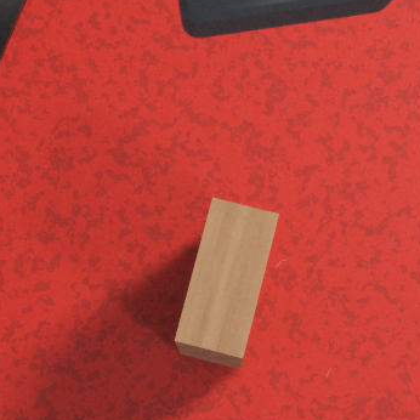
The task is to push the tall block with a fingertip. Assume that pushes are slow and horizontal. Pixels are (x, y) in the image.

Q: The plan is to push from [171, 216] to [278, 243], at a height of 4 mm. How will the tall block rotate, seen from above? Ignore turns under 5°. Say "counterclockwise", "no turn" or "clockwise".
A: clockwise
